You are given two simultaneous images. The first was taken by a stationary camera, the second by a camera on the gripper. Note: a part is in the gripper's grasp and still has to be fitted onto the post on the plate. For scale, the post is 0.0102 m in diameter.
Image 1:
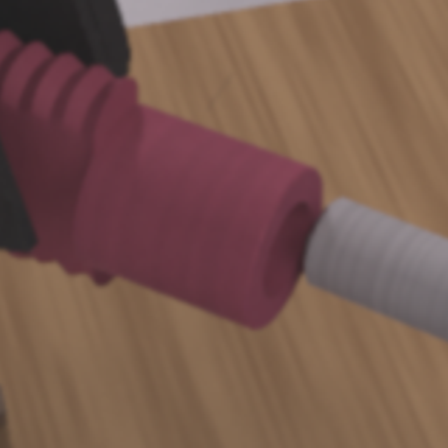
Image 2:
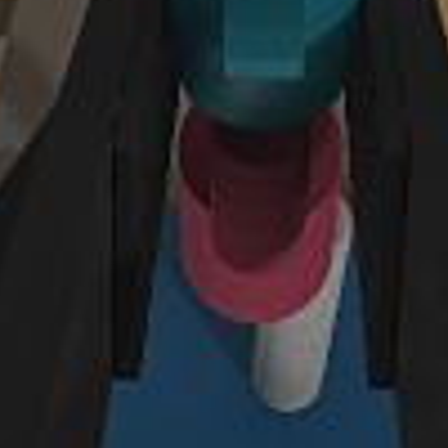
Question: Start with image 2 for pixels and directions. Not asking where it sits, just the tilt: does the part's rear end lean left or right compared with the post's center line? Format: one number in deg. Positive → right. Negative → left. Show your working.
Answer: Leading end at x=257, y=243
30 mm back along its center line: x=262, y=96
If it were straight, that would be at x=276, y=92
The difference has a component of 13.3 px left
At about 9.32 px/mm, that's 13.3 / 9.32 = 1.4 mm
Its rear end leans asin(1.4 / 30) = 3° that way, so its leading end points right
Answer: -3
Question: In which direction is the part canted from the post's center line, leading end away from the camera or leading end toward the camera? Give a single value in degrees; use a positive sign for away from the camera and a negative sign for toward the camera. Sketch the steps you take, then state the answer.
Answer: Leading end at x=257, y=243
30 mm back along its center line: x=262, y=96
If it were straight, that would be at x=276, y=92
The difference has a component of 6.4 px toward the camera
At about 8.21 px/mm, that's 6.4 / 8.21 = 0.8 mm
Its rear end leans asin(0.8 / 30) = 2° that way, so its leading end points away from the camera
Answer: 2
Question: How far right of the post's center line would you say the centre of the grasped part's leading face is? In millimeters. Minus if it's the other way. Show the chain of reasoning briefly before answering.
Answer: Leading end at x=257, y=243, post at x=312, y=219
Gap along the axis ≈ 0.6 mm
Pushed straight on, it lands at x=257, y=246
Its miss has a component of 51.0 px left
Scale that way ≈ 8.1 px/mm
Offset = 51.0 / 8.1 = 6.3 mm
Answer: -6.3
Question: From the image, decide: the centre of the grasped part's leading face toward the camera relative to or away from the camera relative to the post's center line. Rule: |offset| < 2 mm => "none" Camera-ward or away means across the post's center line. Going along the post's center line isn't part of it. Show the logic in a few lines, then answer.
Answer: Image 2: leading end at x=257, y=243, post at x=312, y=219
Image 1: leading end at x=286, y=249, post at x=321, y=239
Let g be the gap along the axis, d the offset away from image 2's camera, and s the offset to the right in image 2
s ≈ -6.3 mm
In image 2 it looks -3.9 mm out along the axis: 0.5 g + 0.86 d + 0.03 s = -3.9
In image 1 it looks 3.1 mm out along the axis: 0.94 g - 0.27 d - 0.19 s = 3.1
Solving: g = 0.7 mm, d = -4.7 mm
Answer: toward
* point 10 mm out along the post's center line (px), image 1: x=242, y=206
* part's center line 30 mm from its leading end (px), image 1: x=44, y=156
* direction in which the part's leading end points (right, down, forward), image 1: [0.89, 0.31, -0.32]
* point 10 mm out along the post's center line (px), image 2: x=320, y=173
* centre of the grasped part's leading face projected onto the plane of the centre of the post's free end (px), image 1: x=291, y=251
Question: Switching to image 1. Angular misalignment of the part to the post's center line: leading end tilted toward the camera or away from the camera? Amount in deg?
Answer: away, 3°
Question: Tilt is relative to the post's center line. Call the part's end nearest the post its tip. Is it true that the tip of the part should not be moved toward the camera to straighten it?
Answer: No
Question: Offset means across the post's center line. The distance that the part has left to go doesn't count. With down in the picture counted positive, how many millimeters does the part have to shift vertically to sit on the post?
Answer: -2.5 mm
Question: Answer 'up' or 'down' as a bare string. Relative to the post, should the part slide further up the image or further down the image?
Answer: up
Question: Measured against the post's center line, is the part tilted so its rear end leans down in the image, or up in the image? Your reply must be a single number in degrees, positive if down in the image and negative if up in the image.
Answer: 1
